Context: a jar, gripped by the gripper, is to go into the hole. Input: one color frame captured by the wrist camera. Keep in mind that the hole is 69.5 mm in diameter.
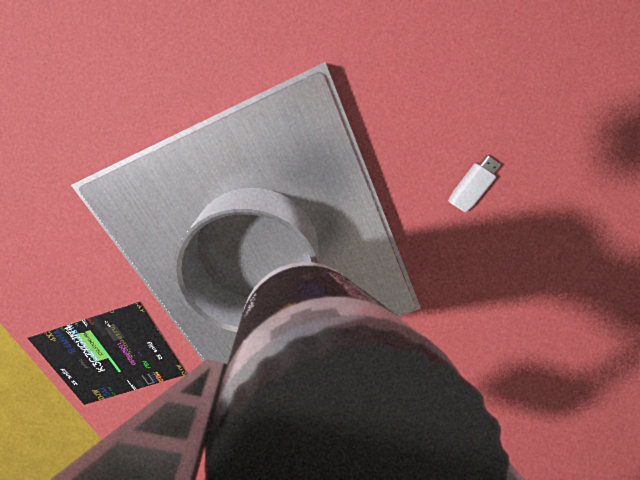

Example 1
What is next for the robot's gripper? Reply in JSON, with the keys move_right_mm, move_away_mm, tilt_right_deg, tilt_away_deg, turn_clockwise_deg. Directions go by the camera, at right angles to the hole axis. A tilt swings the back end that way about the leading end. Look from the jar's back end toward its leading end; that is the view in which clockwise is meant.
{"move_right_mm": -31.8, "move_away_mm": -9.1, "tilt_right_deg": -2, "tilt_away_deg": 22, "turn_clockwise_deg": 0}
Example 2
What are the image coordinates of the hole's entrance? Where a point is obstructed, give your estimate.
(247, 277)
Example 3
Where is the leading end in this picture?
(304, 321)
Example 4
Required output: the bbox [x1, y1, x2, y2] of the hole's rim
[180, 215, 313, 330]
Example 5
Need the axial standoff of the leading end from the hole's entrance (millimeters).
21 mm
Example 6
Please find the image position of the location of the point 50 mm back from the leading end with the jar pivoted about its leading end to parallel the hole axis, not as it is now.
(303, 402)
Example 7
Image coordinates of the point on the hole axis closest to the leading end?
(241, 298)
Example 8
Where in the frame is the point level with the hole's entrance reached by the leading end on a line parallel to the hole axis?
(304, 299)
